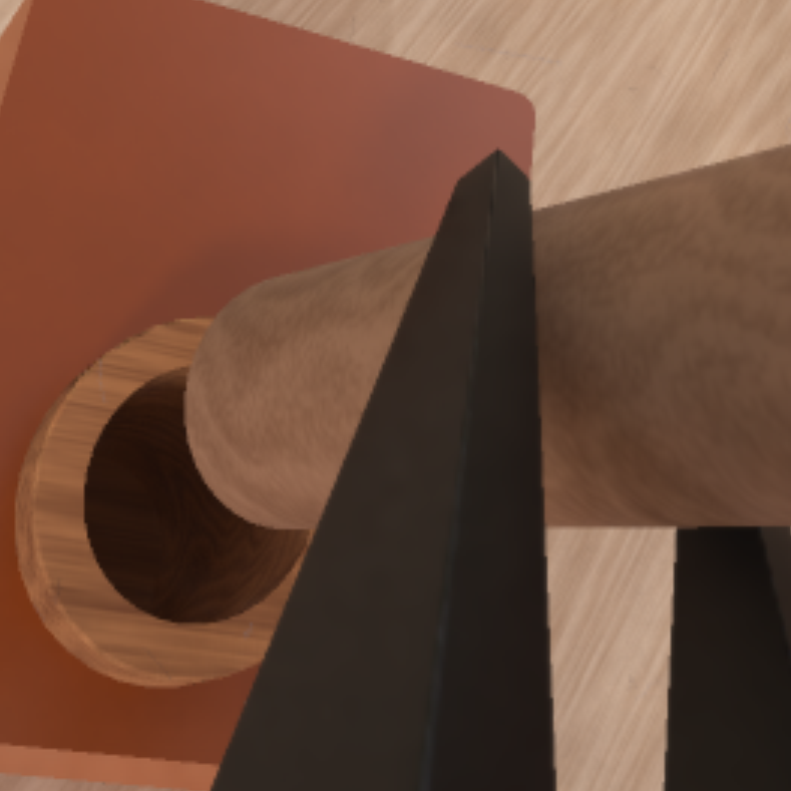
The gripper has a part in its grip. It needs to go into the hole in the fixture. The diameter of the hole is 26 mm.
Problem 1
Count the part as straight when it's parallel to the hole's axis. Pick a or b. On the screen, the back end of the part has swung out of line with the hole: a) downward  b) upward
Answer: a
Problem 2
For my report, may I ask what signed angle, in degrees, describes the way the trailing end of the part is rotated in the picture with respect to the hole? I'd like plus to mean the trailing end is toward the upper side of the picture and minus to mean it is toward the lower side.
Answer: -9°
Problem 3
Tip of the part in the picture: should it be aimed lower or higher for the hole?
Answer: lower
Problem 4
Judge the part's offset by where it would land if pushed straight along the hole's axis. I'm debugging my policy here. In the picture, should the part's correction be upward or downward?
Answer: Downward
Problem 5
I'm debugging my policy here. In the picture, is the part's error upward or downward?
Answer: Upward
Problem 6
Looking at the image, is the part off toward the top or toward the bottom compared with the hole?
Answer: It's off toward the top of the image.
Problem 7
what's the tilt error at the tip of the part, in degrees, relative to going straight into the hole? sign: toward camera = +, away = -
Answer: +3°
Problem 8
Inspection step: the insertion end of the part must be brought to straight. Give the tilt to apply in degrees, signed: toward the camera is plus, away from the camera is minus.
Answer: -3°
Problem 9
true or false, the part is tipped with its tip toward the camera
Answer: true
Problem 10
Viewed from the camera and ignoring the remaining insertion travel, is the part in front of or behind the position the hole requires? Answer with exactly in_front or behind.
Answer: behind
